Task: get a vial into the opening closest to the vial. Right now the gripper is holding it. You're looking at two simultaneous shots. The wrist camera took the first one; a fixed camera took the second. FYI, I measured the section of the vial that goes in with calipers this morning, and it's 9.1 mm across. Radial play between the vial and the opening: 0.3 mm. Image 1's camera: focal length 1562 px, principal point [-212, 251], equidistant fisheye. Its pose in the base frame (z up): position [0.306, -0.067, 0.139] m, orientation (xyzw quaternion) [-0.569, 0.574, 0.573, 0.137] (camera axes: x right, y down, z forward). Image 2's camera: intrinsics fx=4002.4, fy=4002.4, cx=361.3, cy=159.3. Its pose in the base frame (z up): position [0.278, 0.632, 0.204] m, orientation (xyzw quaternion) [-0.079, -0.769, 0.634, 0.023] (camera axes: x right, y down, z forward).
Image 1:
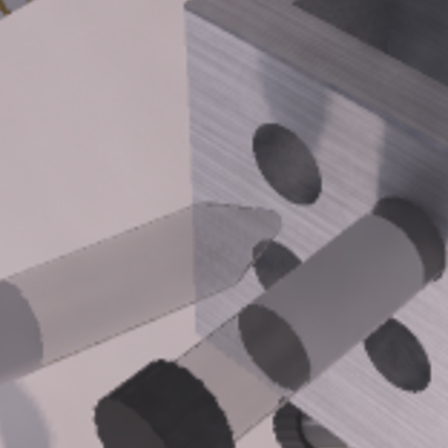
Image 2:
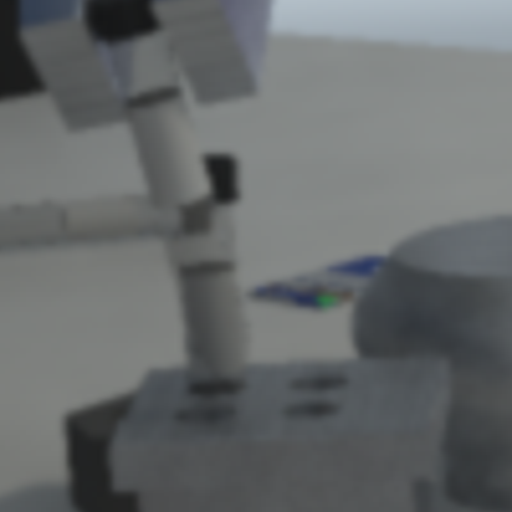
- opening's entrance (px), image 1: [286, 164]
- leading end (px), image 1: [274, 220]
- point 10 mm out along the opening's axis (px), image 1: [219, 213]
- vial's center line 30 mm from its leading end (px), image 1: [36, 318]
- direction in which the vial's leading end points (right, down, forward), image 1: [0.89, -0.31, 0.34]
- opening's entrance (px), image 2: [205, 414]
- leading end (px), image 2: [235, 390]
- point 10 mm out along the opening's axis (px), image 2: [201, 351]
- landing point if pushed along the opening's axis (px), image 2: [236, 410]
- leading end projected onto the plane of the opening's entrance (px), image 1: [295, 205]

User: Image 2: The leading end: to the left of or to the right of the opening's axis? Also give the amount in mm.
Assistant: right, 5 mm

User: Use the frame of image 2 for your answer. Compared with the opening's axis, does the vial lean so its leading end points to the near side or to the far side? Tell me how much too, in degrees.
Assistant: far side, 5°

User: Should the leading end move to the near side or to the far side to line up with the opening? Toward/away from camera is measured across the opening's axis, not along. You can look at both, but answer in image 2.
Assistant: near side

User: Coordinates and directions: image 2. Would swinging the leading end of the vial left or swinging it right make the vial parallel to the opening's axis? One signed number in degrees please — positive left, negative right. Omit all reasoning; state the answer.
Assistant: 11
